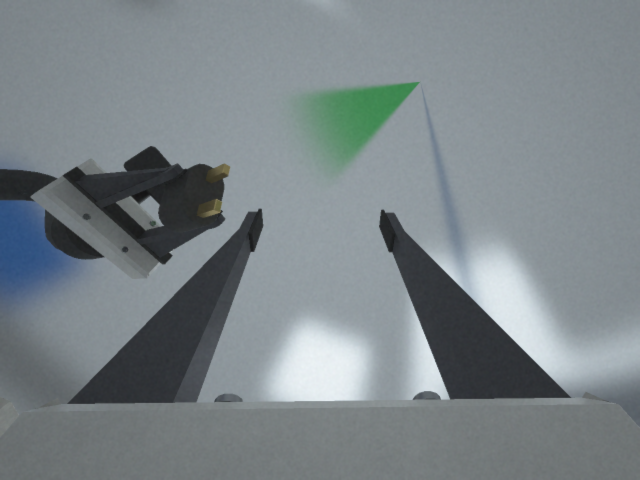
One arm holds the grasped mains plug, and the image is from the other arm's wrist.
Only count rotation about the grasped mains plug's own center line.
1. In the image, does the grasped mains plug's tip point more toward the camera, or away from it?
Toward
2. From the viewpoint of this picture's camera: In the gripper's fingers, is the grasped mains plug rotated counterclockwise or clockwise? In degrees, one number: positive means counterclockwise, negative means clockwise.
27
